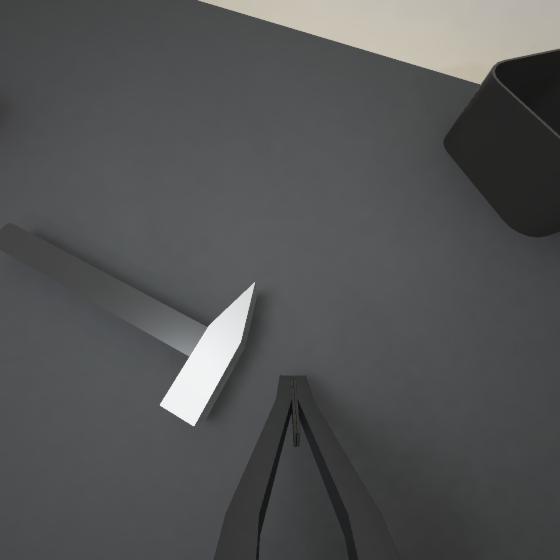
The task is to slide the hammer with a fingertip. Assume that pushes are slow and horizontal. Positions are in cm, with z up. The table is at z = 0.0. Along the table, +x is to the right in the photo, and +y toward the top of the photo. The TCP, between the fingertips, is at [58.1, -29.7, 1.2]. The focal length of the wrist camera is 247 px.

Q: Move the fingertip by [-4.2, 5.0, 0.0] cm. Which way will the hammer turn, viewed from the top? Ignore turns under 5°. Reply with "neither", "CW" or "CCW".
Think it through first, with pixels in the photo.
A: The push goes from [292, 381] to [234, 308].
In the photo, it goes mostly up.
The center of mass is at [200, 347].
The push's line passes right of the center of mass.
Pushing up, right of the center of mass, turns it counterclockwise.
Answer: CCW

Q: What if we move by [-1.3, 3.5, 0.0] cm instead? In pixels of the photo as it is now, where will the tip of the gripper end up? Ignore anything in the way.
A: [274, 329]
